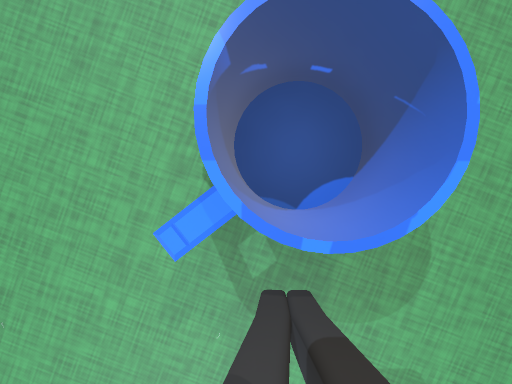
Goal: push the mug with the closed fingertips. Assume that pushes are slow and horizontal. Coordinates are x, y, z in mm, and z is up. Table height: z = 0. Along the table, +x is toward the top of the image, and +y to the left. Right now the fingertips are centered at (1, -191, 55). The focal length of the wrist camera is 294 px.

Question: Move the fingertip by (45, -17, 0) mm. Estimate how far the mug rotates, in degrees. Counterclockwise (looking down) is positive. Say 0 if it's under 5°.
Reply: 12

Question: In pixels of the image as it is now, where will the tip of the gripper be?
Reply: (330, 192)

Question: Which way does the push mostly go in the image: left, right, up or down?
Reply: up

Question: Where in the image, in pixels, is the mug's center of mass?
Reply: (296, 146)

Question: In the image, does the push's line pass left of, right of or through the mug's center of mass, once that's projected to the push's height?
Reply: Right of it

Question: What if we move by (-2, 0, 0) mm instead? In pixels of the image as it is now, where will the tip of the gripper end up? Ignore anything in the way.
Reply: (286, 311)

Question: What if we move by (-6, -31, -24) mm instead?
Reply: (347, 298)
